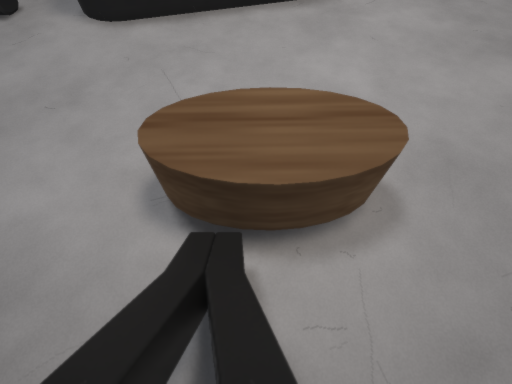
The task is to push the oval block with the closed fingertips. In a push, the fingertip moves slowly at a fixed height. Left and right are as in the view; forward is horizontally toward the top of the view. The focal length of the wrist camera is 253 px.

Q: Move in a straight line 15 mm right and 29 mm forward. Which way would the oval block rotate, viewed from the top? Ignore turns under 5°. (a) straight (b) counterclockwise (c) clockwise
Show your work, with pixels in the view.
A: The push goes from (216, 250) to (256, 188).
In the view, it goes mostly up.
The center of mass is at (271, 159). Projected to the push's height, it's at (270, 166).
The push's line passes through the center of mass.
Pushing up, through the center of mass, slides it with almost no turn.
Answer: a
